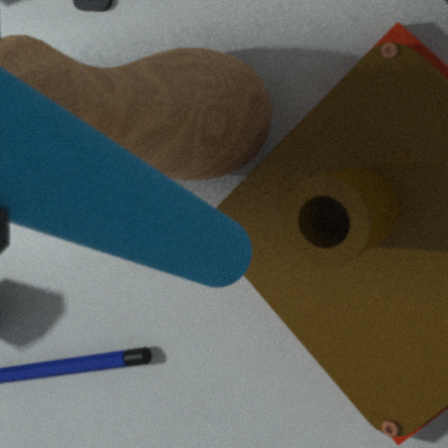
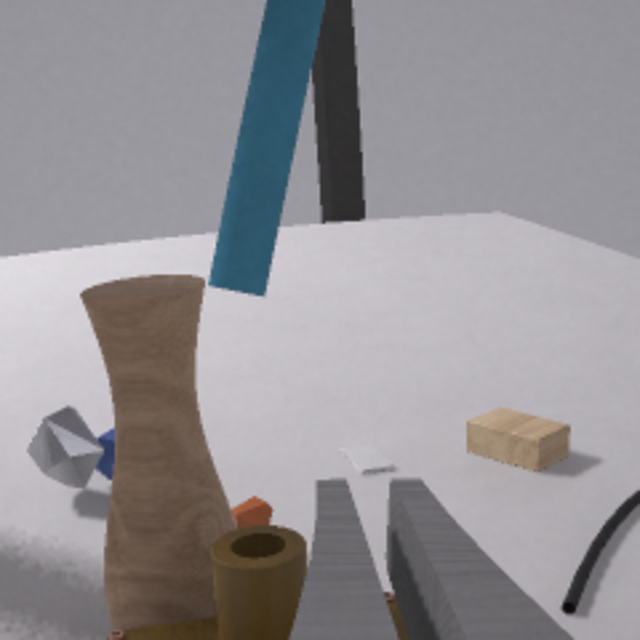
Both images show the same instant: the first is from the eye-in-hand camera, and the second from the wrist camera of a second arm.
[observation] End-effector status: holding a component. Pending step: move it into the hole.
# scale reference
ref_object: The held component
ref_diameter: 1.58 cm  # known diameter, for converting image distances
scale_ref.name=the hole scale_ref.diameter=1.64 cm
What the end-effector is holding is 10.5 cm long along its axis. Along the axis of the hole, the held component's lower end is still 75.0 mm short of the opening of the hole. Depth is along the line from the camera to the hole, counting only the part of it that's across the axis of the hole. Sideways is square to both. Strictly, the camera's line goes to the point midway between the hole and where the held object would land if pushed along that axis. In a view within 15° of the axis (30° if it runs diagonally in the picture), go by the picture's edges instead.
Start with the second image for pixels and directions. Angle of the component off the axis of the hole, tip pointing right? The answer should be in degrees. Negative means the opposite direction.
-16
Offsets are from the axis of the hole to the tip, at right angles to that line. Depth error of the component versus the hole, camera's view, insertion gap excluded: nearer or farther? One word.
farther
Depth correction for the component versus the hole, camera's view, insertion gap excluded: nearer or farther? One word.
nearer
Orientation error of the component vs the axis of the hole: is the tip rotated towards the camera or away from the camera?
Towards
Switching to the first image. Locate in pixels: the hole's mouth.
(323, 222)
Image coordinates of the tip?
(217, 251)
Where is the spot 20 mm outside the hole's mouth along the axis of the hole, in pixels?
(303, 230)
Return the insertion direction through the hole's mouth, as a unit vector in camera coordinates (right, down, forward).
[0.49, -0.01, 0.87]
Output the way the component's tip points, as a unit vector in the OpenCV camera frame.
[0.37, 0.29, 0.88]
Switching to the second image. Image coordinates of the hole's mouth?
(258, 545)
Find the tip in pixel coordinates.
(236, 291)
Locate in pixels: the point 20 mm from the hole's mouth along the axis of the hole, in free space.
(253, 482)
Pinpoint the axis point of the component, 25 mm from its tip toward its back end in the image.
(254, 201)
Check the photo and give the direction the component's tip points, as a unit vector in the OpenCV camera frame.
[-0.20, 0.96, 0.19]
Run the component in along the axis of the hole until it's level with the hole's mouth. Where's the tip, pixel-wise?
(256, 540)
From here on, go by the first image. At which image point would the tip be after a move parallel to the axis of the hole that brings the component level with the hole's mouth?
(316, 213)
